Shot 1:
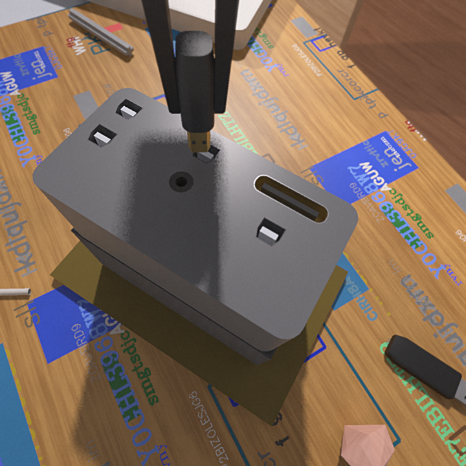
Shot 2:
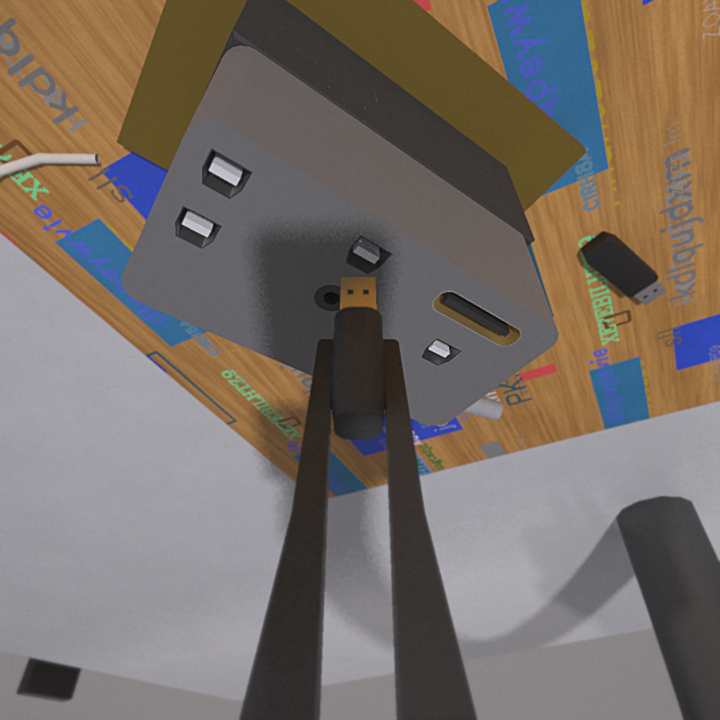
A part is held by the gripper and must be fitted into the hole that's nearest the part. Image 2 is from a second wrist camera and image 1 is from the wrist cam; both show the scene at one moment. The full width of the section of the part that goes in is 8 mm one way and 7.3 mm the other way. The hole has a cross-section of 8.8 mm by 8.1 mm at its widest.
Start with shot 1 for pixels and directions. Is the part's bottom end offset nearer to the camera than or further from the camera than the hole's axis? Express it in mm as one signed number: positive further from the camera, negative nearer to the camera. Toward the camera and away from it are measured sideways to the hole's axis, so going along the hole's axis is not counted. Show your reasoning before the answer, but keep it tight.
Shot 1: tip at [199, 144], hole at [205, 152]
Shot 2: tip at [358, 288], hole at [366, 256]
Let g be the gap along the axis, d the offset away from shot 1's camera, and s the offset to the right in shot 1
s ≈ -2.1 mm
In shot 1 it looks 2.7 mm out along the axis: 0.6 g + 0.8 d + 0.01 s = 2.7
In shot 2 it looks 7.3 mm out along the axis: 0.59 g - 0.8 d = 7.3
Solving: g = 8.4 mm, d = -2.9 mm
Final answer: -2.9
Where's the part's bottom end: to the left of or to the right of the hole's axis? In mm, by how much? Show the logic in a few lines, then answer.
Tip at [199, 144], hole at [205, 152]
Gap along the axis ≈ 8.4 mm
Pushed straight in, it lands at [200, 158]
Its miss has a component of 5.4 px to the left
Scale that way ≈ 2.6 px/mm
Offset = 5.4 / 2.6 = 2.1 mm
Final answer: left, 2.1 mm
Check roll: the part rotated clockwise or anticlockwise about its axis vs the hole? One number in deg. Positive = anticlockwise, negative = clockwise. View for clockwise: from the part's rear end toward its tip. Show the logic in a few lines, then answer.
Across its tip, its midline runs from [188, 144] to [210, 144]
Matched to the hole, that would run from [190, 139] to [208, 149]
So it's rolled about 34° anticlockwise
Final answer: 34
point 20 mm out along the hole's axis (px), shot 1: [204, 114]
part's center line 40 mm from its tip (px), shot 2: [358, 424]
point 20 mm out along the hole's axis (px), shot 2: [367, 311]
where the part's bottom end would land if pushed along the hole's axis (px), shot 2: [358, 266]
